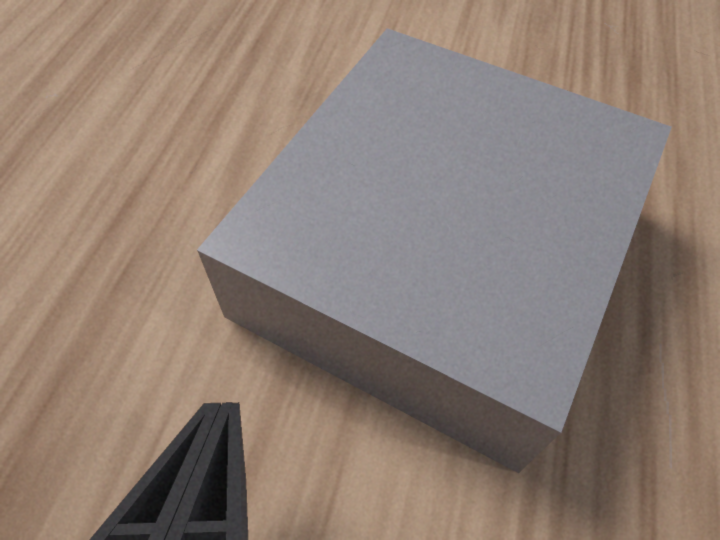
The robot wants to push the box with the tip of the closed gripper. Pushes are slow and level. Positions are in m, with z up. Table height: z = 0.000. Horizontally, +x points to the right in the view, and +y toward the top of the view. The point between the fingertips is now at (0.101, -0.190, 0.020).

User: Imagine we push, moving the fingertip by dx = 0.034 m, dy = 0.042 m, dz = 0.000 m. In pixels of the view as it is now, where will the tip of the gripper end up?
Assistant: (413, 241)

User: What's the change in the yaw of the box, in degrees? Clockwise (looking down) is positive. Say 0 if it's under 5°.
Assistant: 0
